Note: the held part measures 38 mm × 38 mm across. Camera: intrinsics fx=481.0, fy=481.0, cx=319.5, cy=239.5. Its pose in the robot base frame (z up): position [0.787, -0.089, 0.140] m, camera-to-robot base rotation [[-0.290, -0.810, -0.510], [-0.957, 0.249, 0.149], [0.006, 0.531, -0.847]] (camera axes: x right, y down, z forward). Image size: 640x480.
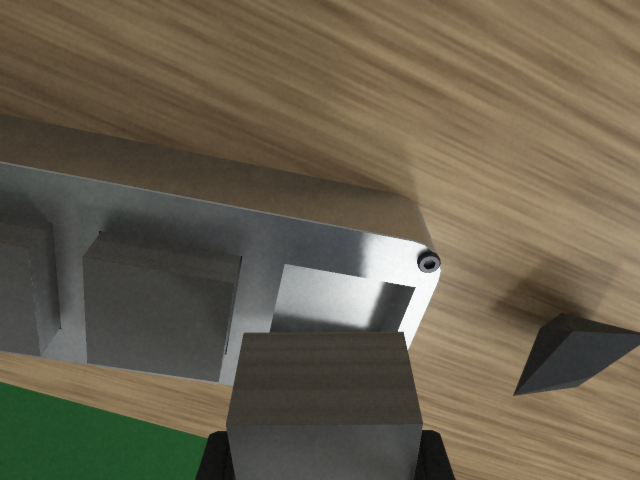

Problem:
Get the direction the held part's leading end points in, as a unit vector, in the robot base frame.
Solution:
[0.00, -0.01, -1.00]

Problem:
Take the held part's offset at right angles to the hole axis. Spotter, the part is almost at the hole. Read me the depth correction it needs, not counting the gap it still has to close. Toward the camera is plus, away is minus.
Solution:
-3 mm

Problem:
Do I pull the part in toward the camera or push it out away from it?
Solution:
Push it out away from the camera, 3 mm.

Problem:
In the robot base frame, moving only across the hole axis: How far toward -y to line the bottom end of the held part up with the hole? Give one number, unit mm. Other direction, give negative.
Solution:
3

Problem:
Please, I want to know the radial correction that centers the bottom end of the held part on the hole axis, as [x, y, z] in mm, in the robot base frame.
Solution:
[-3.7, -3.0, 0.0]

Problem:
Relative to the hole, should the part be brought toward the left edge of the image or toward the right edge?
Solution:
It should be brought toward the right edge.

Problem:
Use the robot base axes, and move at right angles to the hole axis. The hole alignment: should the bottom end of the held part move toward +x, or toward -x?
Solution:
-x

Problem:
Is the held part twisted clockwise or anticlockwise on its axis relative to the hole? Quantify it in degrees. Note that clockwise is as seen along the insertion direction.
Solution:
Anticlockwise, 13 degrees

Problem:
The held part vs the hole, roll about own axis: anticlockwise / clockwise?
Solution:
Anticlockwise

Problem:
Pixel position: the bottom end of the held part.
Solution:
x=324, y=386

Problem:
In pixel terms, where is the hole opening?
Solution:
x=335, y=325

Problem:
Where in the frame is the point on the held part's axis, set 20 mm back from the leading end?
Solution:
x=324, y=457

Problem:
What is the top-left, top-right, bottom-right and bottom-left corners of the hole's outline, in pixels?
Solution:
x=284, y=263, x=416, y=287, x=378, y=377, x=263, y=360

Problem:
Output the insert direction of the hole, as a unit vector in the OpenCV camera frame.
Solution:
[-0.01, -0.53, 0.85]

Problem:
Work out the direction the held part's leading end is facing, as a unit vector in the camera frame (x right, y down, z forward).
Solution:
[0.00, -0.53, 0.85]

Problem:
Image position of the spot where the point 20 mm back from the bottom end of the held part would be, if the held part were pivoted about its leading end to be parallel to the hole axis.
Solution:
x=325, y=457

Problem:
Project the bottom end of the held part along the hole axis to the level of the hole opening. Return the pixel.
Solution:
x=322, y=318
